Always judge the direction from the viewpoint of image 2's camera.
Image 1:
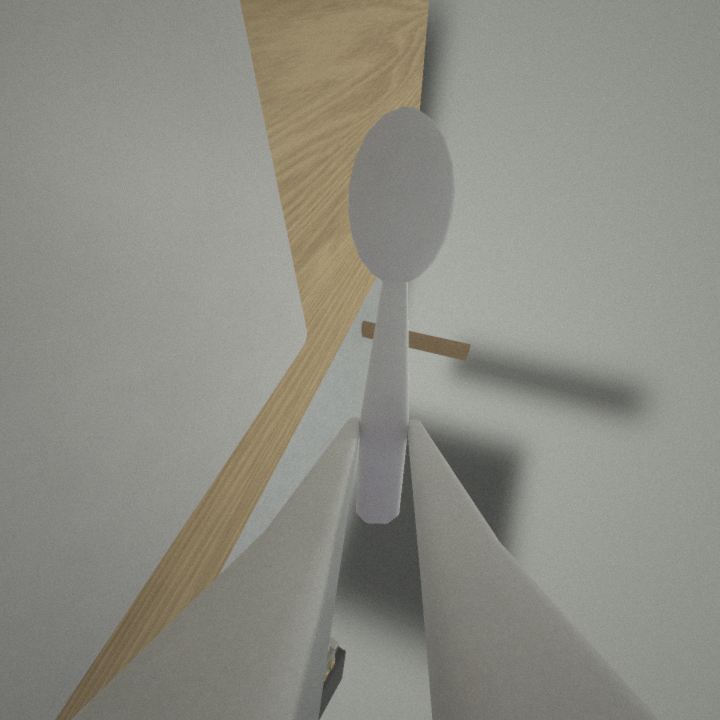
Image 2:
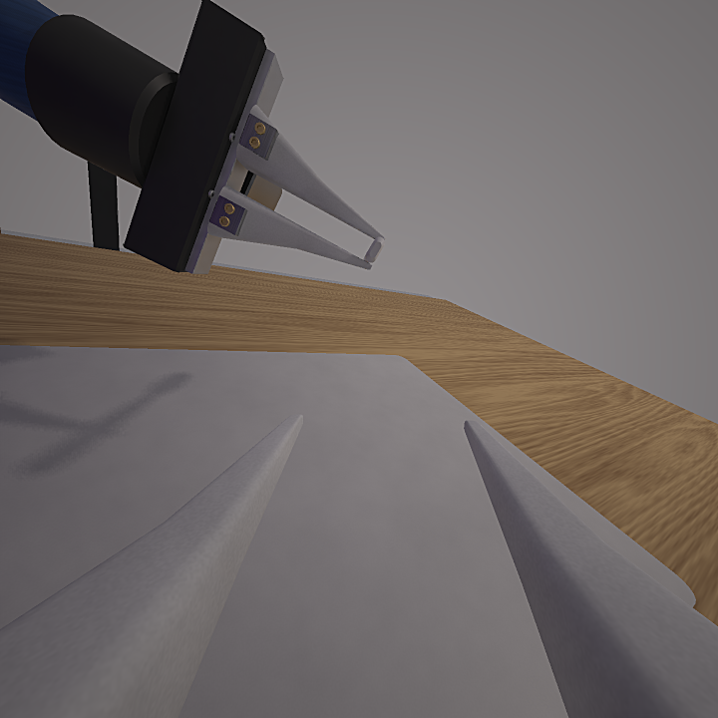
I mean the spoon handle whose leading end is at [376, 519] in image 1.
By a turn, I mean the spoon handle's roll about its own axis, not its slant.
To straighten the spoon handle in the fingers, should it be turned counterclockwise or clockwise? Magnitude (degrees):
4° counterclockwise
